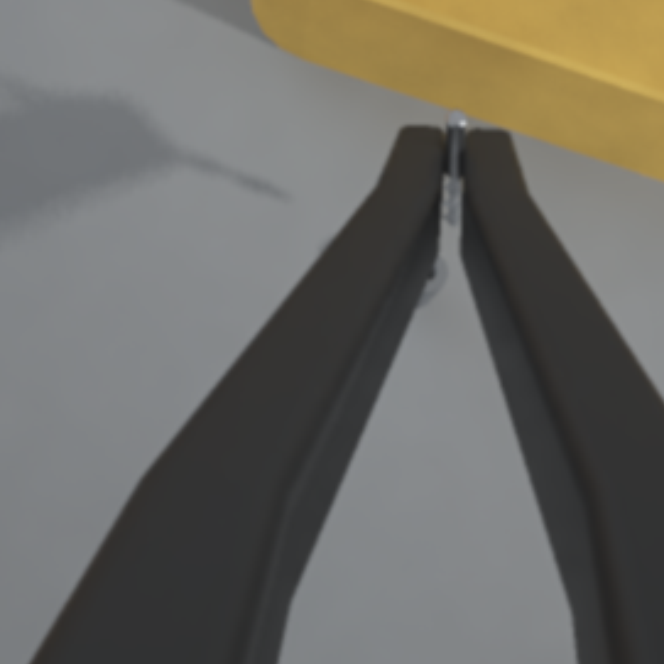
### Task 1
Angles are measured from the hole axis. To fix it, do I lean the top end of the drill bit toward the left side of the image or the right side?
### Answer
Right side
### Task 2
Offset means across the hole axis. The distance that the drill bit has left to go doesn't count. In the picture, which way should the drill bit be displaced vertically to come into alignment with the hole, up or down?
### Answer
Down
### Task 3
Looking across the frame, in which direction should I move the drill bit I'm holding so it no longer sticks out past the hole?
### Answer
To the left.
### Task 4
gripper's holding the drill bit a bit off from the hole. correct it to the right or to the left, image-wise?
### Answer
to the left
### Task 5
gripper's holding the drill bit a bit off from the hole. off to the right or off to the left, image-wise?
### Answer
to the right
